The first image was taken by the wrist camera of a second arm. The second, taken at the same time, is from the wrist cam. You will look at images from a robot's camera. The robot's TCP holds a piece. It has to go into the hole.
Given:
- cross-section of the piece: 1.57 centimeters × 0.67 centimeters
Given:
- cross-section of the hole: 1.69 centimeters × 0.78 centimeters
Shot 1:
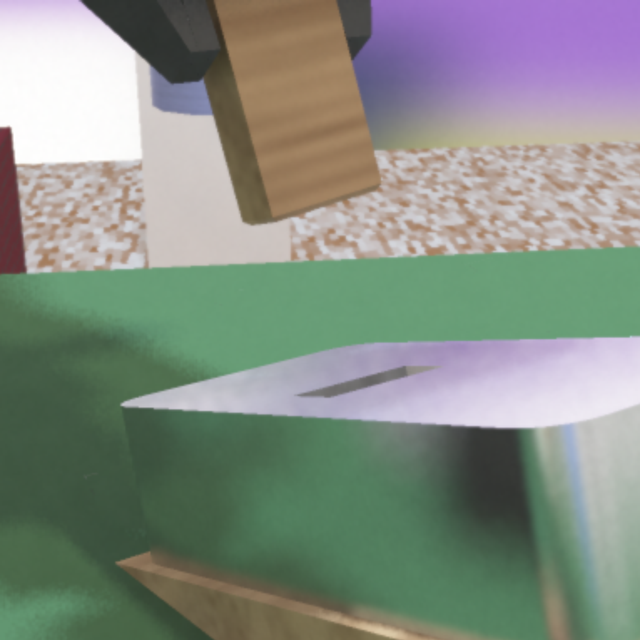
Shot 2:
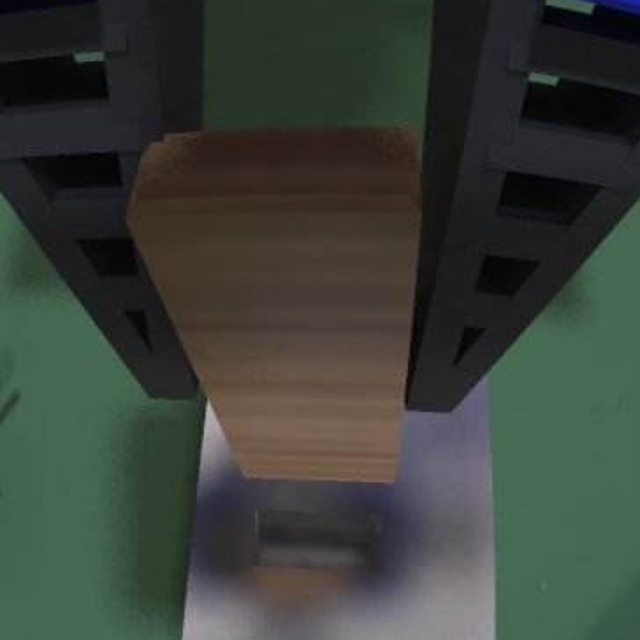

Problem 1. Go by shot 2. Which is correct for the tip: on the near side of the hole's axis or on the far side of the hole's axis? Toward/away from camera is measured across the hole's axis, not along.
far side
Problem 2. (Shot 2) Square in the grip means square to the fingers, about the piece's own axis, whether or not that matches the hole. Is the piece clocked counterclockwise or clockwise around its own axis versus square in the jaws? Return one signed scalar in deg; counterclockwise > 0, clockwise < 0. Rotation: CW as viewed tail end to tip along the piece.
-1
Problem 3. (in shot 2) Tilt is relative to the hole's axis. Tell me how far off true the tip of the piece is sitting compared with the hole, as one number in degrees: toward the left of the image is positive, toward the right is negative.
-6°
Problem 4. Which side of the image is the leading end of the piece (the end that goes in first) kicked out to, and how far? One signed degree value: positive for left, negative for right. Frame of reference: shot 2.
-6°
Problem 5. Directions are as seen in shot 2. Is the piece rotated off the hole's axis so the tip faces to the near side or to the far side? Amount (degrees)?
far side, 1°
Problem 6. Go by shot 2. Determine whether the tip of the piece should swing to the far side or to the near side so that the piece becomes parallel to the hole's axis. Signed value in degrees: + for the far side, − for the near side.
-1
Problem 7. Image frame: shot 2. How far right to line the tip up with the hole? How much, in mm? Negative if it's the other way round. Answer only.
1.2
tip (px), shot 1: (314, 207)
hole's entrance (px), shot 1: (369, 380)
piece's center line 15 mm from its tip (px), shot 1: (280, 79)
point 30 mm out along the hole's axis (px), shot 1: (325, 121)
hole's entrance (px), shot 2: (317, 540)
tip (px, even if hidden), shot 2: (321, 452)
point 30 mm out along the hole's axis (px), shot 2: (332, 455)
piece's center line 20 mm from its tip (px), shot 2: (306, 359)
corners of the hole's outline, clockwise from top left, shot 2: (256, 508), (381, 516), (380, 572), (252, 565)
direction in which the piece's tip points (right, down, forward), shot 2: [0.10, 0.33, 0.94]
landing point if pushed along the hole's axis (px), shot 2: (313, 511)
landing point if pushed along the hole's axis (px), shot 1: (344, 381)
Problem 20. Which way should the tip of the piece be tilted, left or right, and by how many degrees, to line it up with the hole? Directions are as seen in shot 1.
Left, 5 degrees
